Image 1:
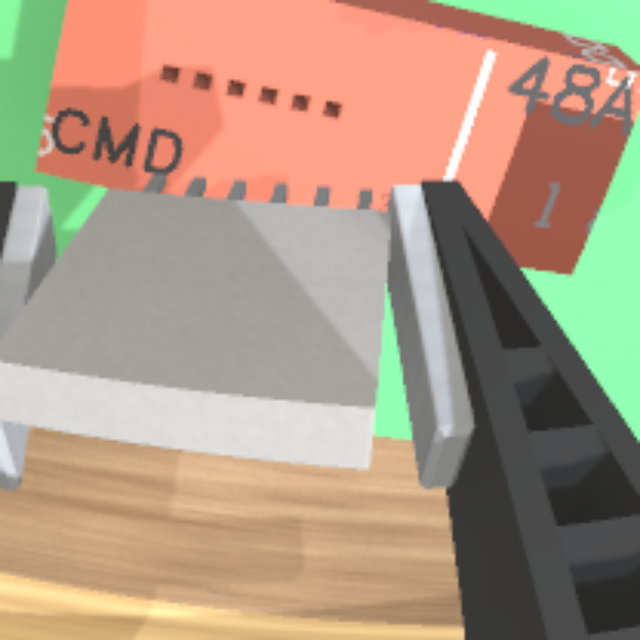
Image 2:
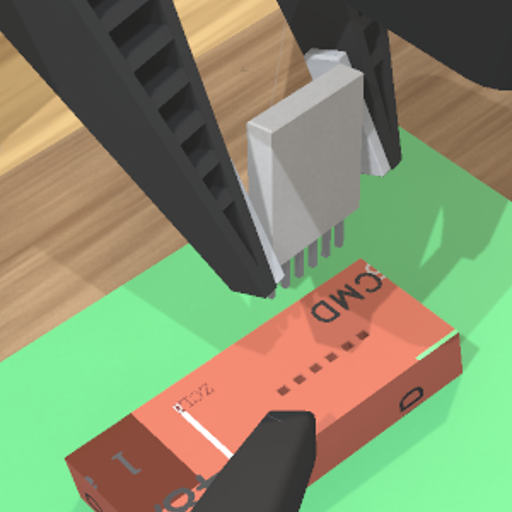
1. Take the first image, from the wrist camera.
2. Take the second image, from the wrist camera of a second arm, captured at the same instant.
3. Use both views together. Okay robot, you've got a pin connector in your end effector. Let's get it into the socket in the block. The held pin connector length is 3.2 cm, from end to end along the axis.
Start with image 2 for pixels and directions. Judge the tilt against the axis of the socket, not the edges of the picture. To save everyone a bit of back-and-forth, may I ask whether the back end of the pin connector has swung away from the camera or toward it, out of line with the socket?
Away
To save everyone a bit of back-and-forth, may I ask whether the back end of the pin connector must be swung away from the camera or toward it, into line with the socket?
Toward
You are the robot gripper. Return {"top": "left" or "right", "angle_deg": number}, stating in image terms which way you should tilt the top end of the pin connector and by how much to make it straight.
{"top": "left", "angle_deg": 9.2}
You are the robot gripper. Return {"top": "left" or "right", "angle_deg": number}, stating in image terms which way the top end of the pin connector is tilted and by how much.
{"top": "right", "angle_deg": 9.2}
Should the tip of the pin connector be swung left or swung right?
It should be swung right.
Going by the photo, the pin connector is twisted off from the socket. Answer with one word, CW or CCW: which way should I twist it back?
CW
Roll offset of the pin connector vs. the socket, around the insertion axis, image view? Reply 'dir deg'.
ccw 13.7
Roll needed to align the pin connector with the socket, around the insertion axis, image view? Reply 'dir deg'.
cw 13.7
